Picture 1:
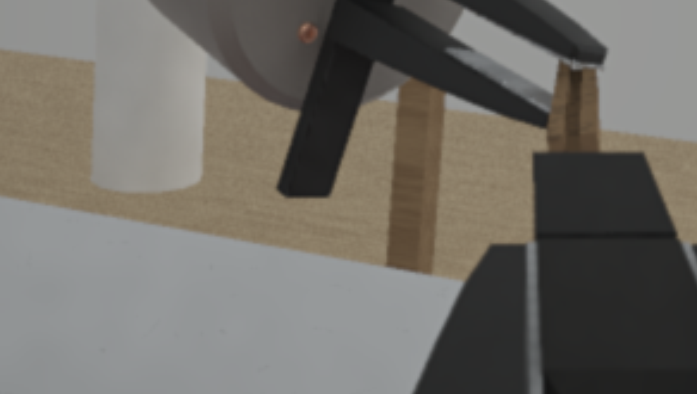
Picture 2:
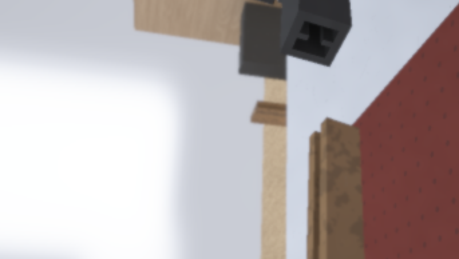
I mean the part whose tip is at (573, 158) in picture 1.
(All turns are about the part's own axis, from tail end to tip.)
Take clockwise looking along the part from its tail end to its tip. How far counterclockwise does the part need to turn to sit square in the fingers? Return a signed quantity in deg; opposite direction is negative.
26
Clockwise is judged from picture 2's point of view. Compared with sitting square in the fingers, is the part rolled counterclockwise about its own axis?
no
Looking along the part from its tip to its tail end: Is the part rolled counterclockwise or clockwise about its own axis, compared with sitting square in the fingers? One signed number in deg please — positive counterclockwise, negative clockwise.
26
